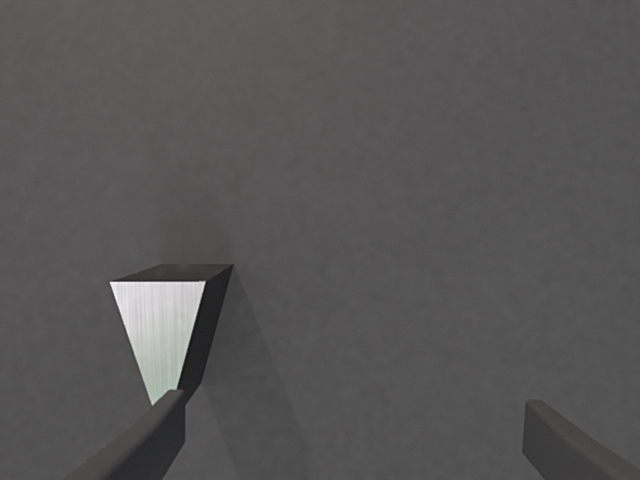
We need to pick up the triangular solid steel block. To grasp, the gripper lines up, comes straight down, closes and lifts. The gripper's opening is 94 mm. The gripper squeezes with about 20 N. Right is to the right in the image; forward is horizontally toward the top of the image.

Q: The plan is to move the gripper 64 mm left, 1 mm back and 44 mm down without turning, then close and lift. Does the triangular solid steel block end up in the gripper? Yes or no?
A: Yes
